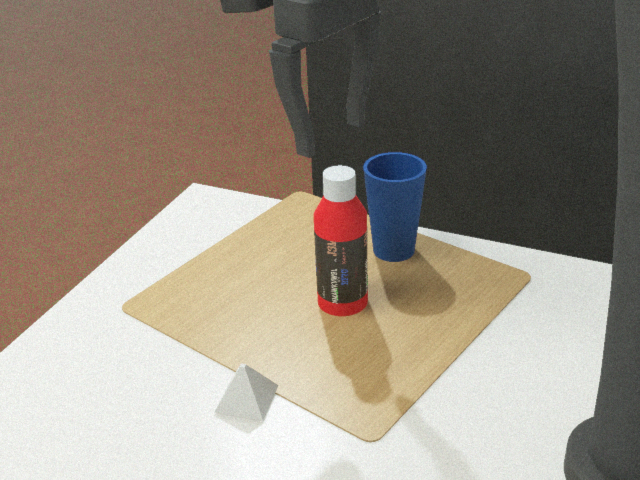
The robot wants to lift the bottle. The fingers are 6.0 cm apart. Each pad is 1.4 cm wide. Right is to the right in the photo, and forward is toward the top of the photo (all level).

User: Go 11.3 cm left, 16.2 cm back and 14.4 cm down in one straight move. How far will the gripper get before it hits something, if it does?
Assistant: All the way
